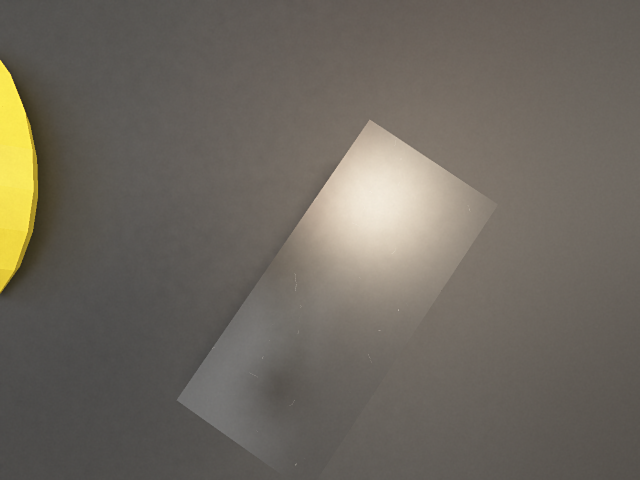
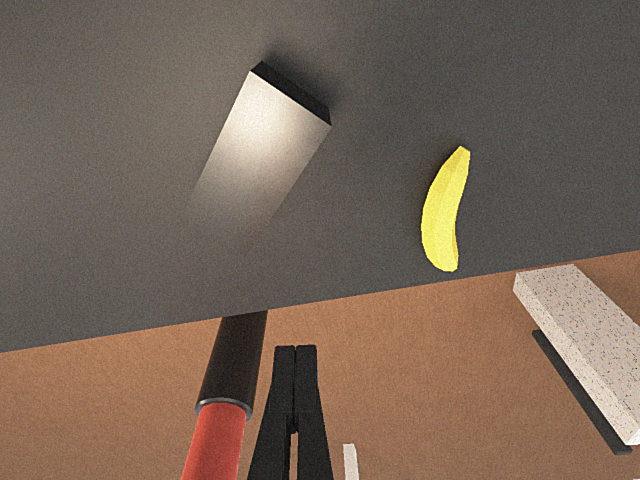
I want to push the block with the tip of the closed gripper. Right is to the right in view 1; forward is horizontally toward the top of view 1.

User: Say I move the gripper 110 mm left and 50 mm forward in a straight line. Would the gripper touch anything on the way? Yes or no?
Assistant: No
